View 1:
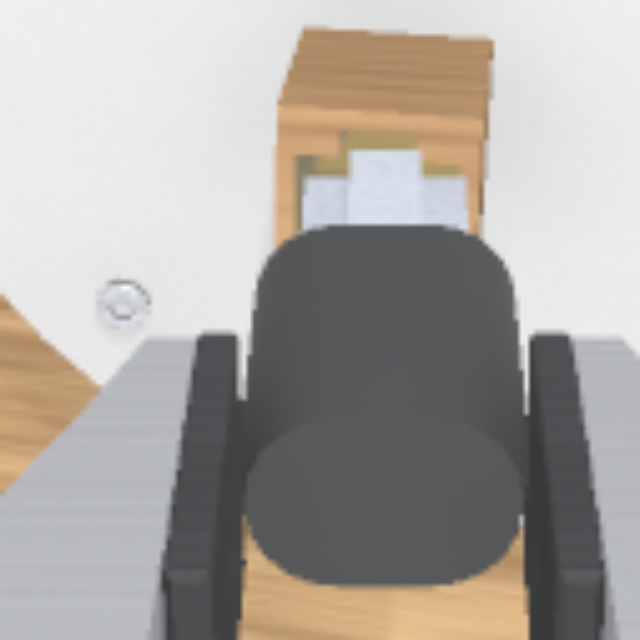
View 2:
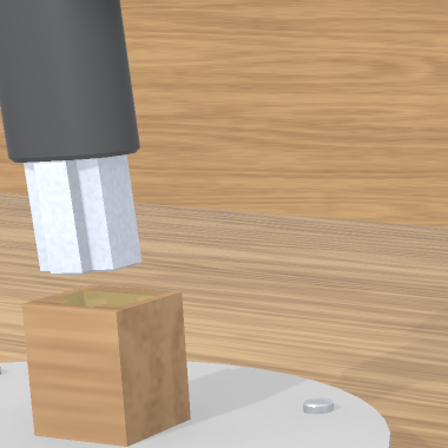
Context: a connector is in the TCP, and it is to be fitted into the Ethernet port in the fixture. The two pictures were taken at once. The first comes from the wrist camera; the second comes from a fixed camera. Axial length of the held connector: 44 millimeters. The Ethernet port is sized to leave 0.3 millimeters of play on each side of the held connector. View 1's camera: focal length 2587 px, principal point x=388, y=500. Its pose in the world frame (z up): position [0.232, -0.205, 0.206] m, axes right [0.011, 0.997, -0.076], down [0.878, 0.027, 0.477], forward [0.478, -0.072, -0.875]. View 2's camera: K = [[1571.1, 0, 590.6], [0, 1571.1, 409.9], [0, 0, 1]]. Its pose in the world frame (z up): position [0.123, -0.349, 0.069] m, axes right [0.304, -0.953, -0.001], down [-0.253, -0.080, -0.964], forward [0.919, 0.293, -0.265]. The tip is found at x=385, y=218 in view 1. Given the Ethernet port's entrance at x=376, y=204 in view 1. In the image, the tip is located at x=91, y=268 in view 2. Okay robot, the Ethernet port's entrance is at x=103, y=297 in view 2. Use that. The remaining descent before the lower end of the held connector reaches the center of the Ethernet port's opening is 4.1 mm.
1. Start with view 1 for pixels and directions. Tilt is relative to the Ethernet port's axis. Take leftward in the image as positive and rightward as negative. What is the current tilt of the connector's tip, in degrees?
4°
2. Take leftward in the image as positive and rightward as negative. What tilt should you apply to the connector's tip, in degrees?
-4°
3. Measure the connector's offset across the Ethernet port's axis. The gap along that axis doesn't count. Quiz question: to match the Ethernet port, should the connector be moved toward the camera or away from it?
Away from it
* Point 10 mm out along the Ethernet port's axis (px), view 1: x=365, y=257
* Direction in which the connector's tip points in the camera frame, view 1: [0.00, -0.48, 0.88]
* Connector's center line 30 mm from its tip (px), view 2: x=58, y=42
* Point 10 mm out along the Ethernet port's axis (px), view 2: x=97, y=224
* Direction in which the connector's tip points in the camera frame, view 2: [0.07, 0.97, 0.24]
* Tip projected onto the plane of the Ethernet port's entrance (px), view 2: x=94, y=298
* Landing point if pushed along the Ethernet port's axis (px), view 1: x=389, y=197
